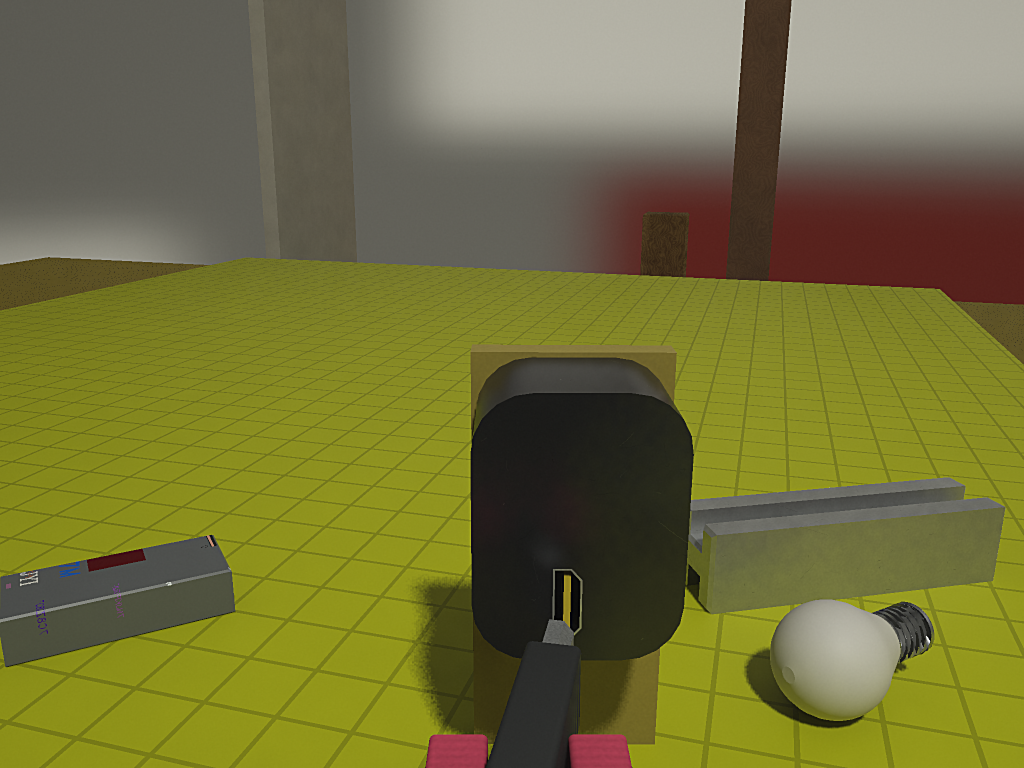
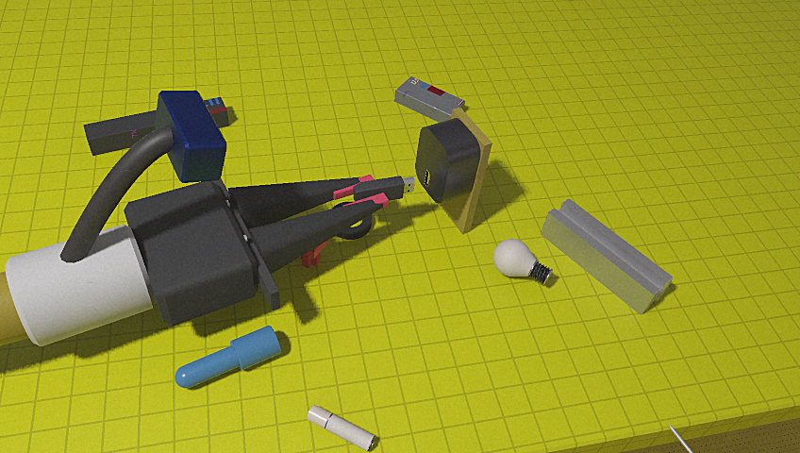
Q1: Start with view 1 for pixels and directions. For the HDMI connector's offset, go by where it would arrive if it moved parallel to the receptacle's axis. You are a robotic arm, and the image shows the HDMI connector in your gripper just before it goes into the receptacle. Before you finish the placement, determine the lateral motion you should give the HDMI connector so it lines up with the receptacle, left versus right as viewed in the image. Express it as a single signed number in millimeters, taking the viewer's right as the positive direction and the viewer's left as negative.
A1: +2.1 mm
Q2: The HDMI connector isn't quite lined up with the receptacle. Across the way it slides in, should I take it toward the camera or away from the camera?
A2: toward
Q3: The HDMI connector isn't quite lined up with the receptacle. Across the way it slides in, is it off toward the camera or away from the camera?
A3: away
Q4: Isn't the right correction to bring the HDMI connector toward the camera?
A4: Yes
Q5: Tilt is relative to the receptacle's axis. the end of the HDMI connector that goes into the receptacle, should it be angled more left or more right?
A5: left
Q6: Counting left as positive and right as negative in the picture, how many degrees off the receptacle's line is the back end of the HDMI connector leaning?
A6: 12°
